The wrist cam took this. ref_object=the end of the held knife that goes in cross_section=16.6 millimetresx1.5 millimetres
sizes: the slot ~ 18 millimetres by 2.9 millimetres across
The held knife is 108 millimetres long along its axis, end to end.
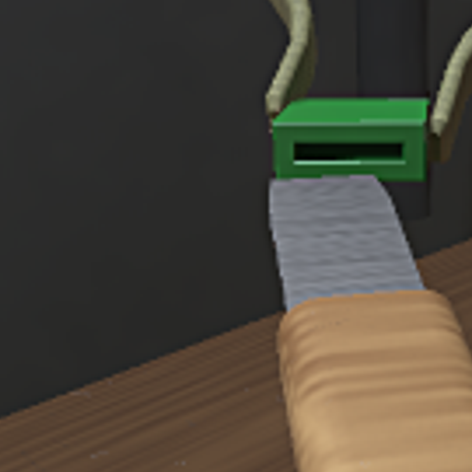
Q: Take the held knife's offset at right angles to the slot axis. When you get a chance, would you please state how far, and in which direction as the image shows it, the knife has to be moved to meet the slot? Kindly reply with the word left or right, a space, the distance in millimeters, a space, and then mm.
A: right 1.5 mm

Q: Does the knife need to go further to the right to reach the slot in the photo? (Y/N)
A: Y

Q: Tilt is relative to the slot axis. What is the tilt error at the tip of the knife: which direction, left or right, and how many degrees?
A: Left, 12.3°

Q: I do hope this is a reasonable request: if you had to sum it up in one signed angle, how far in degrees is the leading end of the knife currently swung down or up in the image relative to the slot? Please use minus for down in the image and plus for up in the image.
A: +15.0°

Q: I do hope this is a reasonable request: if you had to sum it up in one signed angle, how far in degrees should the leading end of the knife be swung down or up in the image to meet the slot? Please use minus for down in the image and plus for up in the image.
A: -15.0°

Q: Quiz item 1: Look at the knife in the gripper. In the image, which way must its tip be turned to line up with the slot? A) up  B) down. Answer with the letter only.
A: B

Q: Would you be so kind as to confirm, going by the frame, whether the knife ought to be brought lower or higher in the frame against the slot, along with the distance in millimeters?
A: Lower, 1.1 mm
